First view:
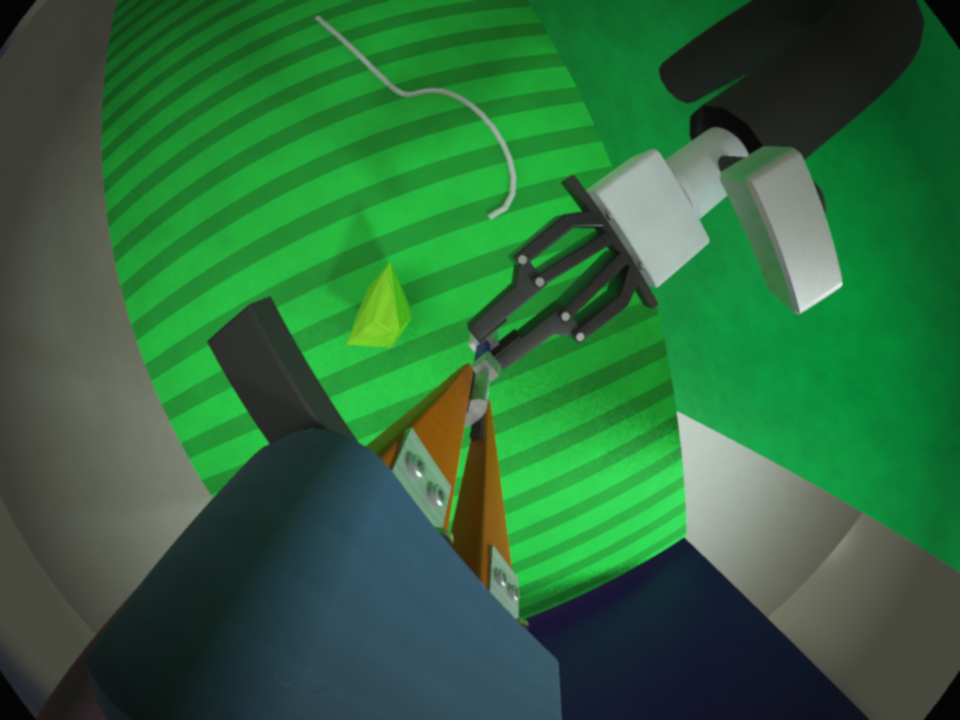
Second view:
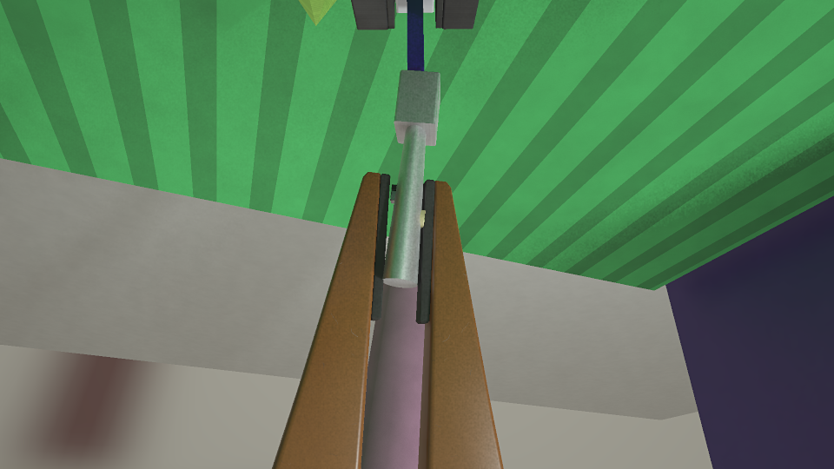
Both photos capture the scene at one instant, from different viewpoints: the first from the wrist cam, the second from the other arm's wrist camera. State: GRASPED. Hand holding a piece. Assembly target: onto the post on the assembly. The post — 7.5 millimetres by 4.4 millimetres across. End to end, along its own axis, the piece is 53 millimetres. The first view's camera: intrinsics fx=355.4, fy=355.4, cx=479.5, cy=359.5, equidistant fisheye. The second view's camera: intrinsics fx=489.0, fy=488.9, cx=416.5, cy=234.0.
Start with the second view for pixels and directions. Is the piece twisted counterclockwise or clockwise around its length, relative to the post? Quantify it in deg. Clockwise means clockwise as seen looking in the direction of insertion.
Counterclockwise, 2°

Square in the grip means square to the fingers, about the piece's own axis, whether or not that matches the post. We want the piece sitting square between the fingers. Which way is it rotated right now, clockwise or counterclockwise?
Right now it's rotated counterclockwise, by 15°.

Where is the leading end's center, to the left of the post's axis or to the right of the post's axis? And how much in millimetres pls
Right, 1.4 mm

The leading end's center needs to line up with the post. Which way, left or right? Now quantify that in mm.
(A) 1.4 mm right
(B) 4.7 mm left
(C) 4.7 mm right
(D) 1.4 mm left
D

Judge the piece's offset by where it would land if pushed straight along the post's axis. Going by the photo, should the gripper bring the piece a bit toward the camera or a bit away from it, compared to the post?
A bit away from the camera, 1.2 mm.

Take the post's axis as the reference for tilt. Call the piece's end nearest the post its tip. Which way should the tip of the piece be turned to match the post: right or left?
Left

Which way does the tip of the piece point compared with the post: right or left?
Right

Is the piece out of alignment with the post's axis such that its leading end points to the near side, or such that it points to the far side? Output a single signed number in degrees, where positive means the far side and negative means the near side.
-1

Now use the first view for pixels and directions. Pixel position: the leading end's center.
(484, 365)

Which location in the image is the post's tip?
(481, 362)

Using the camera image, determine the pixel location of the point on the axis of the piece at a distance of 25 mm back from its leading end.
(478, 384)

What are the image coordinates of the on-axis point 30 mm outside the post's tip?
(479, 389)

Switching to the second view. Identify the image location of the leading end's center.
(421, 84)

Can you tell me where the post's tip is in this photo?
(415, 75)

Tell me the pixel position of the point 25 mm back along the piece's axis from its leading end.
(411, 173)

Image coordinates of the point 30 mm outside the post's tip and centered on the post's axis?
(417, 181)

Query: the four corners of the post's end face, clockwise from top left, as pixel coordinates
(407, 67), (424, 67), (424, 82), (407, 83)

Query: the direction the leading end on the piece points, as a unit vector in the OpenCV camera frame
[0.10, -0.97, 0.22]

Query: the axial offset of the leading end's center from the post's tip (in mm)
3.4 mm

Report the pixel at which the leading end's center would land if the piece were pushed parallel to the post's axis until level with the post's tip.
(420, 72)

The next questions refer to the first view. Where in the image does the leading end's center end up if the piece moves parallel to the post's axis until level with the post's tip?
(485, 362)
